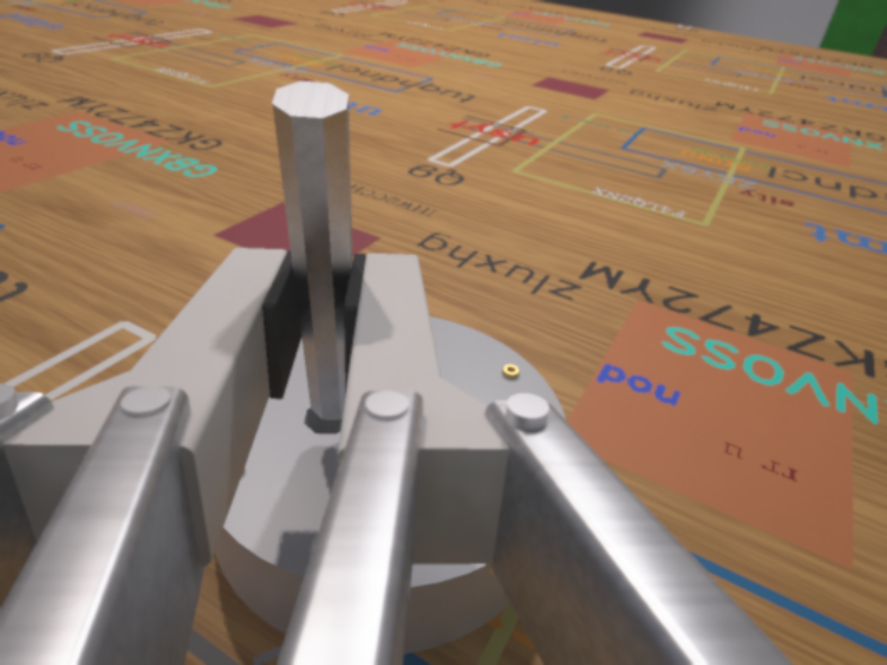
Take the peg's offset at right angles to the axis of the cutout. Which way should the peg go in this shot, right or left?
It should go left.
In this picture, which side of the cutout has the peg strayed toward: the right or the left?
It has strayed toward the right.
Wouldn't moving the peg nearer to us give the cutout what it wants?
No
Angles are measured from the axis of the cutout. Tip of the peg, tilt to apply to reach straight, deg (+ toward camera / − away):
11.2°
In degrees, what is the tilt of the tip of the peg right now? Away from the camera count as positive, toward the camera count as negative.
+11.2°
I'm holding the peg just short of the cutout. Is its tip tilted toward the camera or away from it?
Away from the camera.
